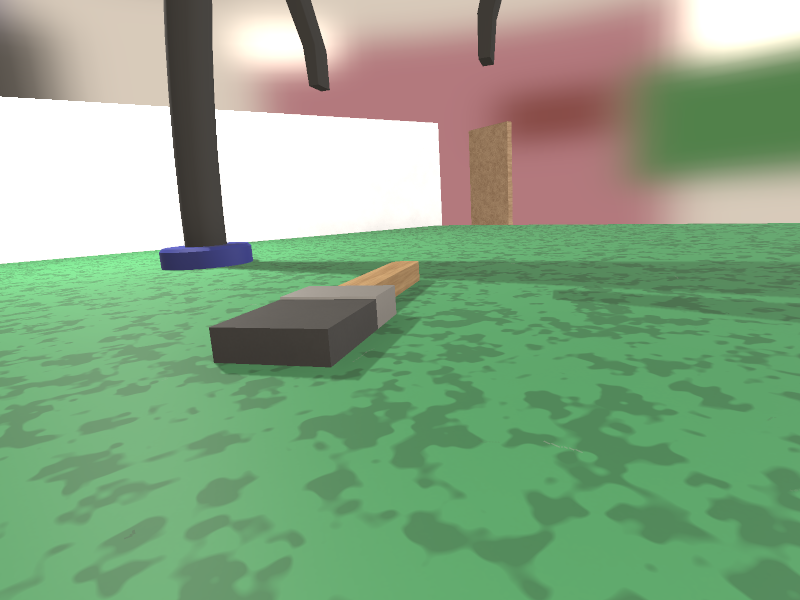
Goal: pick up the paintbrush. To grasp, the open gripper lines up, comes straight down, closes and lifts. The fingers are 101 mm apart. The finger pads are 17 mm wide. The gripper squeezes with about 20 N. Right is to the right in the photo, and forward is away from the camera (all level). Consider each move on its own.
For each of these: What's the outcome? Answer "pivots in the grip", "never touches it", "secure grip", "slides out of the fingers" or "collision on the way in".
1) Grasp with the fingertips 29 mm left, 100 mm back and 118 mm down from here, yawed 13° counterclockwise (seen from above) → secure grip
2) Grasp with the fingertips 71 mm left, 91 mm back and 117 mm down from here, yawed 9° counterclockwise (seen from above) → collision on the way in
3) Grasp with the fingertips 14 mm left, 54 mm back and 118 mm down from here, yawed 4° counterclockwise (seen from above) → secure grip
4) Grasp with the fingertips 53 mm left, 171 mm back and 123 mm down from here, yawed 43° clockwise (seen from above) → slides out of the fingers
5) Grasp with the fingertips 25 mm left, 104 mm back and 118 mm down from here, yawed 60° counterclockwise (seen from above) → collision on the way in
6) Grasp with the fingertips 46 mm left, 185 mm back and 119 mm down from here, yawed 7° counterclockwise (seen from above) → never touches it
